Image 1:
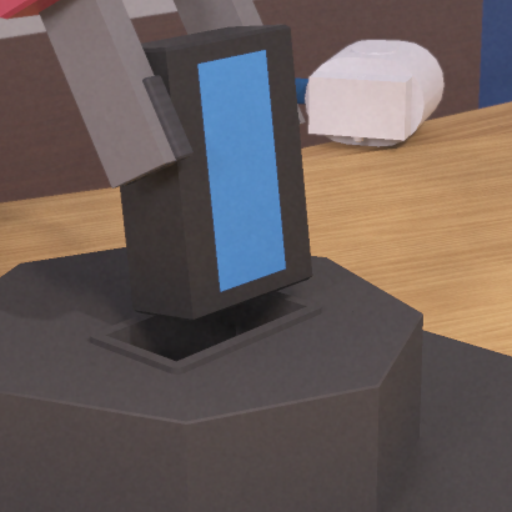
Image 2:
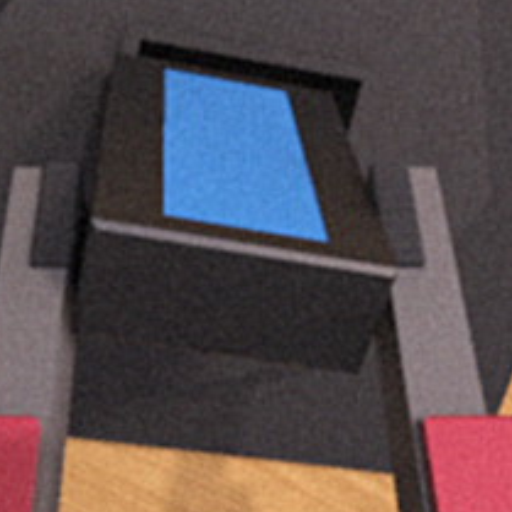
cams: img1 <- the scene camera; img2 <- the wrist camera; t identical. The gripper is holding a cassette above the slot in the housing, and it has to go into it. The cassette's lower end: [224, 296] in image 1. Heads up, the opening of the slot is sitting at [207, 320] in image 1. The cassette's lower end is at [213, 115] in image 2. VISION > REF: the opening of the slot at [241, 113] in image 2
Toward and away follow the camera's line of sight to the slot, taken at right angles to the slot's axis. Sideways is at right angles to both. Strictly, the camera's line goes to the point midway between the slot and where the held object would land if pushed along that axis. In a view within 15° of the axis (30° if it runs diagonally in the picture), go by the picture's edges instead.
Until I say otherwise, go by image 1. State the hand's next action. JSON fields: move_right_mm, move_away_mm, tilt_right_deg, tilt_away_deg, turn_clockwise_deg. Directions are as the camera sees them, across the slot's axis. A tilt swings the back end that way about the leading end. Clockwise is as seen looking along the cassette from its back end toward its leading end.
{"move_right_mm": -4.1, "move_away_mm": -4.9, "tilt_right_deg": 5, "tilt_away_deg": -6, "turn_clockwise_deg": 0}

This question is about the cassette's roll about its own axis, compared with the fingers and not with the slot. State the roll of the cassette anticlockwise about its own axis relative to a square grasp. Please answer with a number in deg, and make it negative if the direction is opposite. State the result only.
-12
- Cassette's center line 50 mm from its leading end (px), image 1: [204, 91]
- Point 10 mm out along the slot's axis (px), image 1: [207, 281]
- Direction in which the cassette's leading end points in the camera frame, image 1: [0.12, 0.98, 0.15]
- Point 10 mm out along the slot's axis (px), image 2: [248, 128]
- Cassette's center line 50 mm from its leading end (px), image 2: [227, 253]
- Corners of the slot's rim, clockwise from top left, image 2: [140, 38], [363, 80], [334, 182], [120, 147]
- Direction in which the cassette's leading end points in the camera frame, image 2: [-0.03, -0.52, 0.86]
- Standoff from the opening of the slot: 4 mm
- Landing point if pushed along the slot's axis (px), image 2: [211, 109]
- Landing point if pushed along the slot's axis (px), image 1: [224, 313]
